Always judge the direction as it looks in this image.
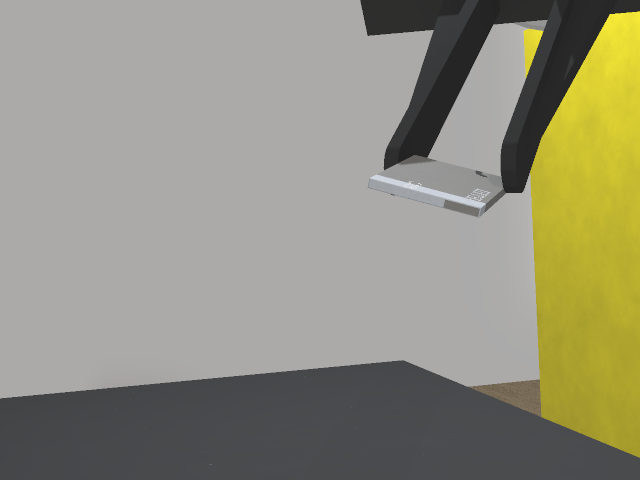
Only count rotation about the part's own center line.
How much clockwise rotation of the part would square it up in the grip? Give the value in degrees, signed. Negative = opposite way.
-16
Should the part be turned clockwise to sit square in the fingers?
no
